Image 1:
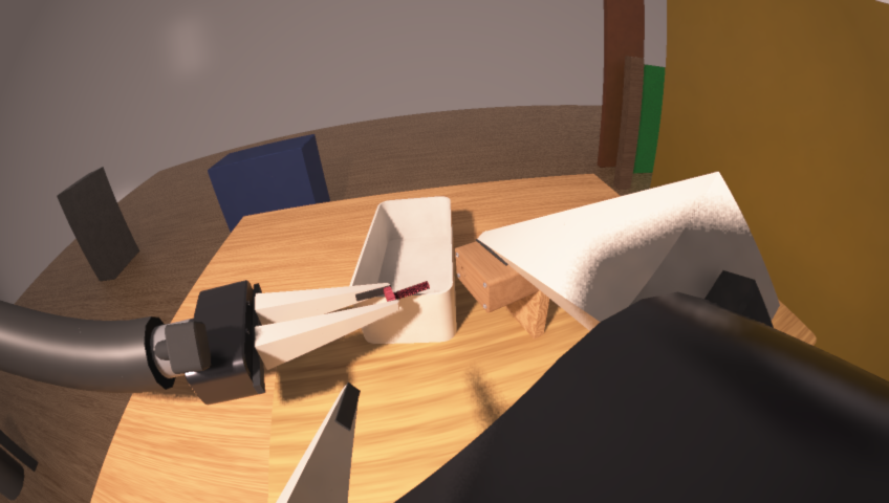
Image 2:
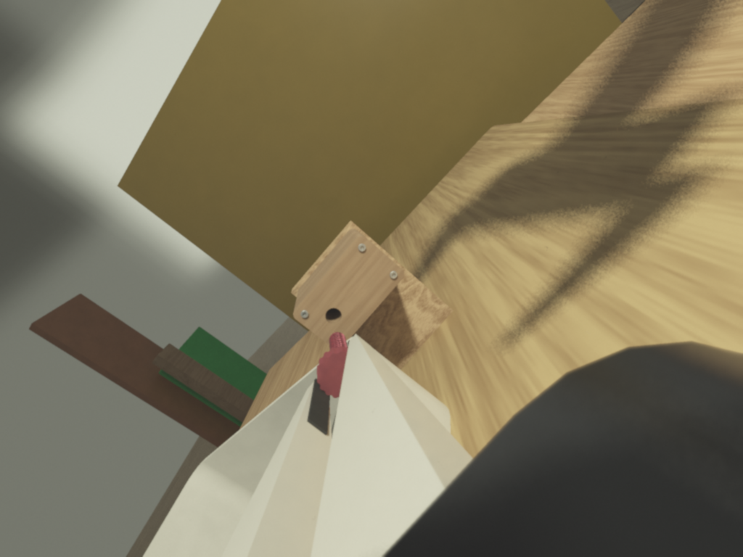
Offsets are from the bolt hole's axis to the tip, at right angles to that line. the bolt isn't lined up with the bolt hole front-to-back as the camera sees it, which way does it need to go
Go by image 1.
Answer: forward, toward the camera

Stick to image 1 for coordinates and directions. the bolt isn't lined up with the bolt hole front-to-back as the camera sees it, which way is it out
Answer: back, away from the camera
